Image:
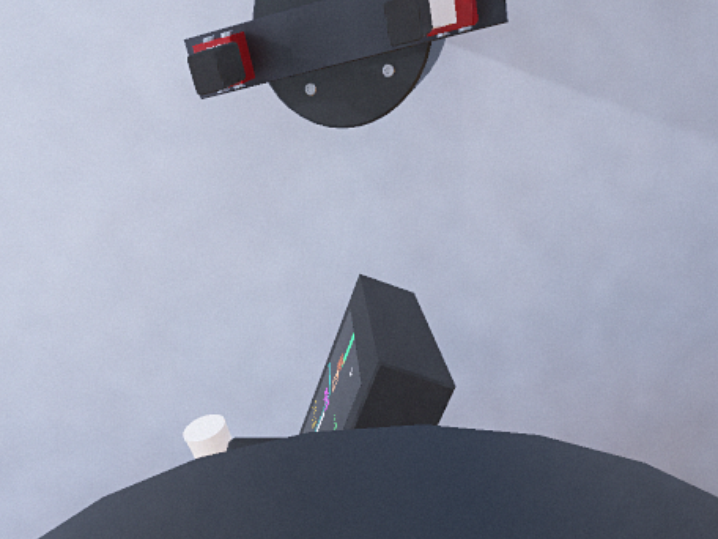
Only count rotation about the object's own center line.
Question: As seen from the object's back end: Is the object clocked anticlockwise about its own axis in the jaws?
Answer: No

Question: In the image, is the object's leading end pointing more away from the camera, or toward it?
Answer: Away

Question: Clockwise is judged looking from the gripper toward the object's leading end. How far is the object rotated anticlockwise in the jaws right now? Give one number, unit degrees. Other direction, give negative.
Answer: -19
